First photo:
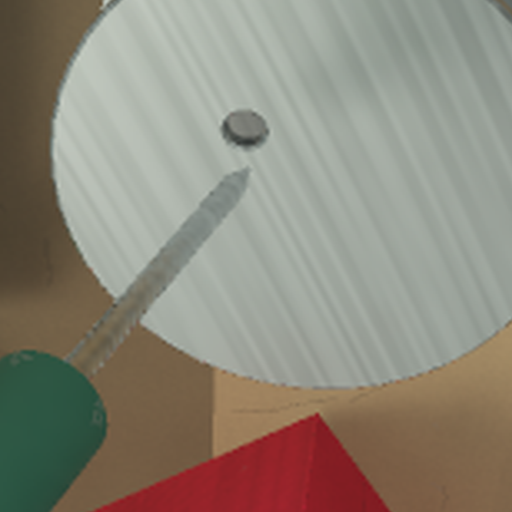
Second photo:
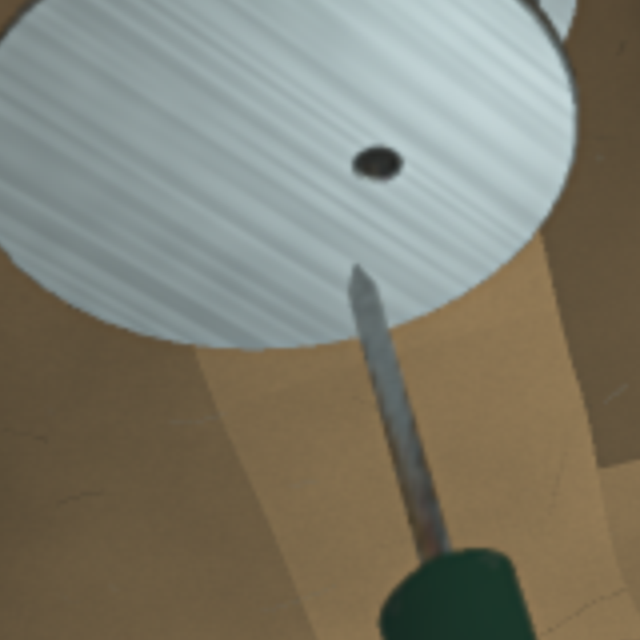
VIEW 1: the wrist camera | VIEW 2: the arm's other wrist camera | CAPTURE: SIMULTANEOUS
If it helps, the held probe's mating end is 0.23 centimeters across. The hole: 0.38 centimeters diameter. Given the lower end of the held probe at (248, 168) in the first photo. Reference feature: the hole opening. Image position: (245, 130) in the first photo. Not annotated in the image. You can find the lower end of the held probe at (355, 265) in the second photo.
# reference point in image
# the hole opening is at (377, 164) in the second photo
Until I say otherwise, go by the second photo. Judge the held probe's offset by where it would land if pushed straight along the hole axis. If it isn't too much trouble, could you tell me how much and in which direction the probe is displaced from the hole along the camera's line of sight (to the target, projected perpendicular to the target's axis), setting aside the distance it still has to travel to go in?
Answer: 2.4 mm away from the camera
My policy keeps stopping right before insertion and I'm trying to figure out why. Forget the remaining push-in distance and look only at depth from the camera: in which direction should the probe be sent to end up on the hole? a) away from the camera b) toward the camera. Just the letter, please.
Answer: b
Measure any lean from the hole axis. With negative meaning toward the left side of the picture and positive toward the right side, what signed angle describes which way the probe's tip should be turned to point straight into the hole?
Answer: +14°
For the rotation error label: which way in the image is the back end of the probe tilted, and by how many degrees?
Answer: Right, 14°
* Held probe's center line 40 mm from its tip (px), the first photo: (39, 415)
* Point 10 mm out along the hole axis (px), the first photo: (232, 182)
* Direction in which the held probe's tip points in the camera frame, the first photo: [0.45, -0.59, 0.67]
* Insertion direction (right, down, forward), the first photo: [0.20, -0.66, 0.72]
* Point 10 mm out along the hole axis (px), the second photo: (366, 238)
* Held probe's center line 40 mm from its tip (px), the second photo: (451, 610)
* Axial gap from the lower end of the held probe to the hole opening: 10.9 mm
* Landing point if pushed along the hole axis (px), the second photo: (367, 184)
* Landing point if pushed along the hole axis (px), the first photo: (261, 113)
